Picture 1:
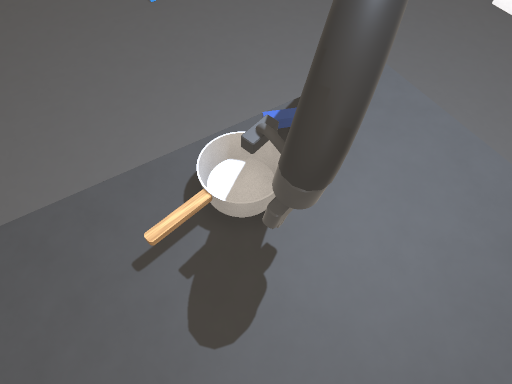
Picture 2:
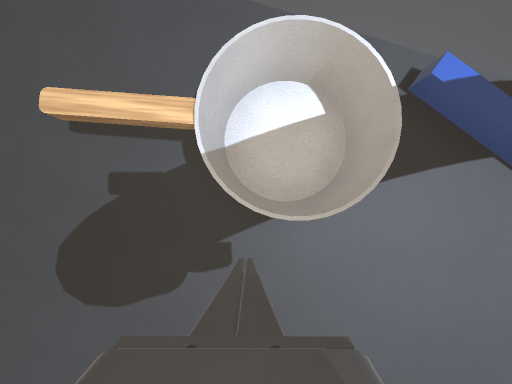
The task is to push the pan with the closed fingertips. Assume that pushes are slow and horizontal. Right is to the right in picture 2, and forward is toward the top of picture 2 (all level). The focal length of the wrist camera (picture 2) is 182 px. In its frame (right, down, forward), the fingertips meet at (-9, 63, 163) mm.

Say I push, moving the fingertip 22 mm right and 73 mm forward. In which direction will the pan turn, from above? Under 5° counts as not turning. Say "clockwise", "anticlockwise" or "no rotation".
no rotation

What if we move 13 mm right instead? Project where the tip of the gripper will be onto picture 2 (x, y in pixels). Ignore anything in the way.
(260, 262)

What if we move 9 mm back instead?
(245, 272)

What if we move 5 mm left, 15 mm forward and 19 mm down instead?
(241, 240)

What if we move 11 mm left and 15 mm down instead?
(235, 257)
